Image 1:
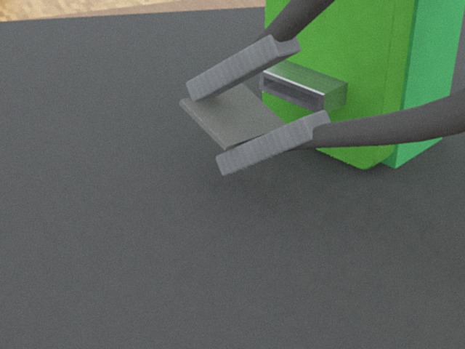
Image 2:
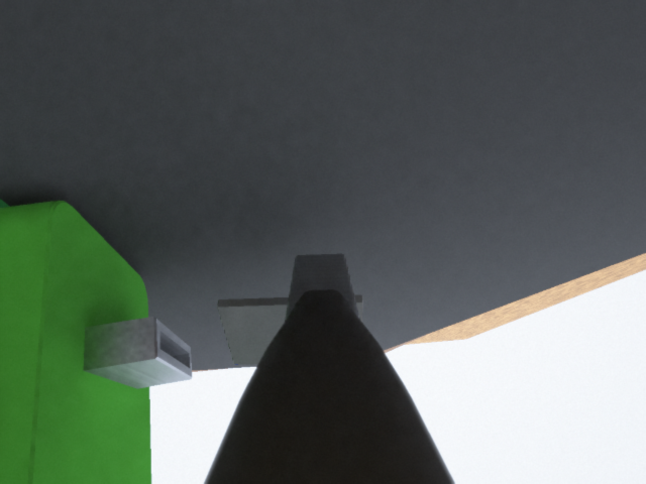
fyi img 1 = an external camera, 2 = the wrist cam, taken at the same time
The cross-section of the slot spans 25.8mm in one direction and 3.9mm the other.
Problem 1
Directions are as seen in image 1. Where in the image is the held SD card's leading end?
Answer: [264, 106]
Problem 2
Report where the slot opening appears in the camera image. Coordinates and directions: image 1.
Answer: [290, 92]
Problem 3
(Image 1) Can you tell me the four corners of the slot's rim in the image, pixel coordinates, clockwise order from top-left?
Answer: [263, 76], [318, 98], [317, 108], [263, 86]
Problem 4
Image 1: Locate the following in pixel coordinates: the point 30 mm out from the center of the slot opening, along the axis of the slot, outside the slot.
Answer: [232, 118]
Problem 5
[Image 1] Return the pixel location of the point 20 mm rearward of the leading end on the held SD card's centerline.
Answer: [226, 117]
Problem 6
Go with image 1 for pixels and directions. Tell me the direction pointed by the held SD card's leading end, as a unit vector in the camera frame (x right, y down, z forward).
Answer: [0.66, -0.26, 0.71]
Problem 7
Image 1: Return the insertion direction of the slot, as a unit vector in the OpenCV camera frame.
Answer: [0.70, -0.36, 0.62]
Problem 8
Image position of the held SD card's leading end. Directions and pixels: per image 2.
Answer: [226, 334]
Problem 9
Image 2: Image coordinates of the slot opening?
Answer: [176, 351]
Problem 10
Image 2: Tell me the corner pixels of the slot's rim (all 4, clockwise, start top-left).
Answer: [159, 330], [189, 353], [190, 368], [160, 349]
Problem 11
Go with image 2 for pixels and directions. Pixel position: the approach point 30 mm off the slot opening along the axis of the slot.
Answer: [306, 329]
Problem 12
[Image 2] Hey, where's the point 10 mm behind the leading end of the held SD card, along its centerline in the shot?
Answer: [268, 333]
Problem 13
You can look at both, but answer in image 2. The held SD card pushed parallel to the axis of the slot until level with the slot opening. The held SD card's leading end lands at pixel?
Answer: [178, 342]
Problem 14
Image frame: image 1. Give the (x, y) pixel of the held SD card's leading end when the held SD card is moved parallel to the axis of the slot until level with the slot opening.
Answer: [284, 96]
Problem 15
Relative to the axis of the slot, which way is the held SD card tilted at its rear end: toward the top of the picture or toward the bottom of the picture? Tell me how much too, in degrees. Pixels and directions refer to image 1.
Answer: Up, 5 deg
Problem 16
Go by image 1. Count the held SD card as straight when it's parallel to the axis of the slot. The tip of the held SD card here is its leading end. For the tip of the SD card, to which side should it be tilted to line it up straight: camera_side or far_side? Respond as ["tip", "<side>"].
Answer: ["tip", "camera_side"]
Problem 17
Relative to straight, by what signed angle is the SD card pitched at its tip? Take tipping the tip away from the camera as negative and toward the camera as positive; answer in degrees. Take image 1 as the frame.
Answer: -7°
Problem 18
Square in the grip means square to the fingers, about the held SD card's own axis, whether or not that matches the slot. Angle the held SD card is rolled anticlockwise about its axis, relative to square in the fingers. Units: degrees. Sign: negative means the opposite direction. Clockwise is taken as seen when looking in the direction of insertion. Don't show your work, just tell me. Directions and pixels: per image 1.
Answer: +30
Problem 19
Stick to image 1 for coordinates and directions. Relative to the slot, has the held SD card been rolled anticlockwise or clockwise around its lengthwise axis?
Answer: Clockwise
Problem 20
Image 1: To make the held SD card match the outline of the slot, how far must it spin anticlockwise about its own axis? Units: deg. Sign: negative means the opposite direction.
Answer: +22
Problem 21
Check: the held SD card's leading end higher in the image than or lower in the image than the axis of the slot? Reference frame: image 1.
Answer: Lower
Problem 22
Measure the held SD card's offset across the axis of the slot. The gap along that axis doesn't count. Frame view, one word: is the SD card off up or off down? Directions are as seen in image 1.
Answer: down
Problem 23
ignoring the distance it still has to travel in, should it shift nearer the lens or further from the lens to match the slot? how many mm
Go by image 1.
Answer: nearer the lens, 3 mm
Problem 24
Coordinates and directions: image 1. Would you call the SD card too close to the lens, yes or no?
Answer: No
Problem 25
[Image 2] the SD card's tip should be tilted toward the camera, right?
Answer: yes
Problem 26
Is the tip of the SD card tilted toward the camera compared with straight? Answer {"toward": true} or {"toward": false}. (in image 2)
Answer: {"toward": false}
